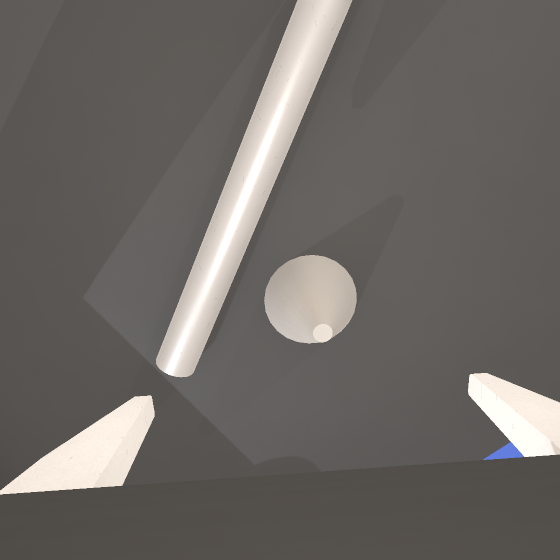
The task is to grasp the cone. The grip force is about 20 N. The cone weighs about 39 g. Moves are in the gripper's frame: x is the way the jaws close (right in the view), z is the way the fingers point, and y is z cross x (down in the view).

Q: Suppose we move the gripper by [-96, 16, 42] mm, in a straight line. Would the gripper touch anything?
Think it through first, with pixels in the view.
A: Path of the gripper's tip: [312, 394] to [92, 385]
Height above the table: 92 mm to 50 mm
Nothing is in the way.
Answer: No.

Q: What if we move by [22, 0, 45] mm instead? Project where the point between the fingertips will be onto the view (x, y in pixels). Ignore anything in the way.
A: [348, 334]

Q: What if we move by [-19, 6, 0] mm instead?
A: [255, 413]

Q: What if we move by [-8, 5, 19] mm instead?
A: [284, 378]

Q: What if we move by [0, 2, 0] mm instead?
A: [312, 398]

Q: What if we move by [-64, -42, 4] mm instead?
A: [100, 279]

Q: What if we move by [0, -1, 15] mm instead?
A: [307, 368]

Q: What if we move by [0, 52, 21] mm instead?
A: [310, 472]

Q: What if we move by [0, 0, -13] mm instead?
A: [317, 418]
